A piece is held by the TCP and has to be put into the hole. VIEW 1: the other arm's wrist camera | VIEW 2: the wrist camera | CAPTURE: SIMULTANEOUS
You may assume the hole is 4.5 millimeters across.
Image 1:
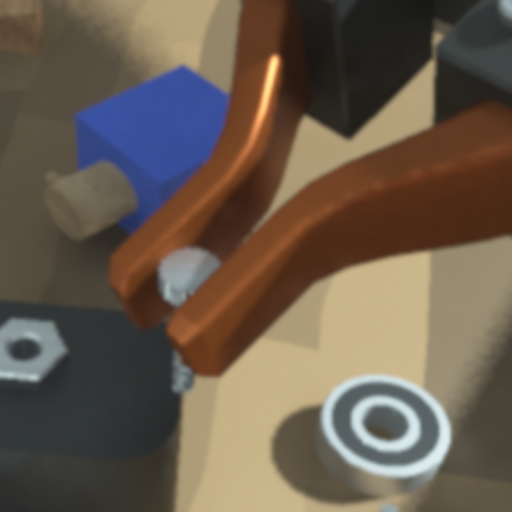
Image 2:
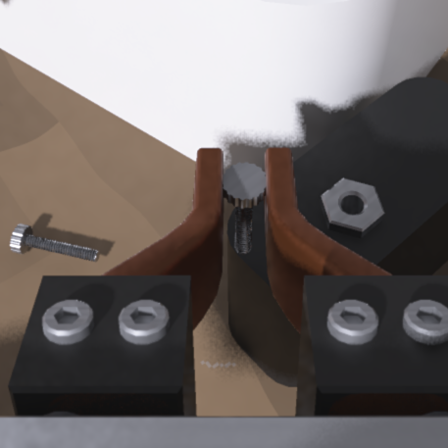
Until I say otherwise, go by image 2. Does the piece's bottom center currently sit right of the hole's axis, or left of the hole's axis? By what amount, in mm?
19 mm left
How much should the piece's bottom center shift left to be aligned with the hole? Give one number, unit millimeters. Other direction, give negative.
-19
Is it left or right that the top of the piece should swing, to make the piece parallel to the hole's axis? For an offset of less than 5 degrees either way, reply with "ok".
ok
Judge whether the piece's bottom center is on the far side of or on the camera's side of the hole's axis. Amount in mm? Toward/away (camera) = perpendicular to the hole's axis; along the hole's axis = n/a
14 mm to the camera's side
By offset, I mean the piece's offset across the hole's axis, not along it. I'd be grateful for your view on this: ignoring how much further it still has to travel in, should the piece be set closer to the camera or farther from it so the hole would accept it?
farther
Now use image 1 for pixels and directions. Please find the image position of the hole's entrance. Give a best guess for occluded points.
[24, 346]
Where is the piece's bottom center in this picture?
[183, 384]
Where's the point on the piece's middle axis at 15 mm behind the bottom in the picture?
[188, 305]
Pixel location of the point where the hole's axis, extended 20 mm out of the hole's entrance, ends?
[8, 240]
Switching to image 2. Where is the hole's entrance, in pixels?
[352, 203]
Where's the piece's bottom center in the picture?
[243, 247]
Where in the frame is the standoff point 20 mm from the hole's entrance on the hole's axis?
[367, 137]
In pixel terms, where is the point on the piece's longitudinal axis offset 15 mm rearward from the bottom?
[244, 201]
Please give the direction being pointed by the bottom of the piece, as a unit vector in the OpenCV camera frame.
[0.00, 0.59, 0.81]
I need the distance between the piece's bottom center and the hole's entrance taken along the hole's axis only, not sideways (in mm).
2
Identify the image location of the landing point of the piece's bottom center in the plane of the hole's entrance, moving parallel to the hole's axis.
[243, 253]
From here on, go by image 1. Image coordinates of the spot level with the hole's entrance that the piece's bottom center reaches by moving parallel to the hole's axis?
[182, 395]
